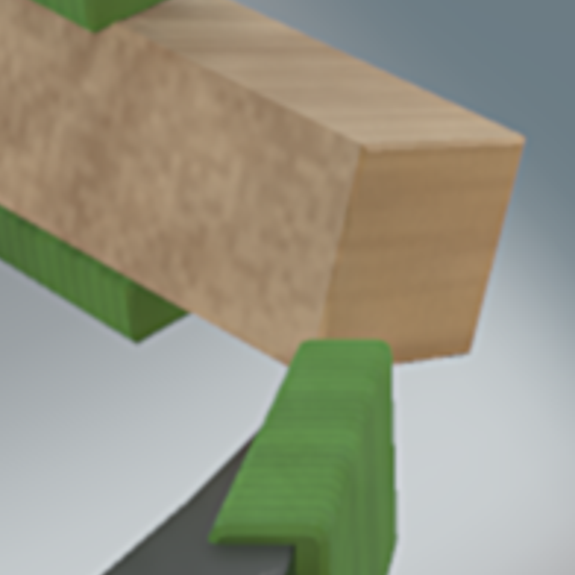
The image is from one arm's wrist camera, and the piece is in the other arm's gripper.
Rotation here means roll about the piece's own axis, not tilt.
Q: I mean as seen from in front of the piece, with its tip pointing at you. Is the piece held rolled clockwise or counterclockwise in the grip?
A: clockwise
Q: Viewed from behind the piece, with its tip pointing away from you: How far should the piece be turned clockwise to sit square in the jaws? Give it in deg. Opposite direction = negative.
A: 23
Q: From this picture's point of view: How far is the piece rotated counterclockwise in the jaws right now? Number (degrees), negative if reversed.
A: -23
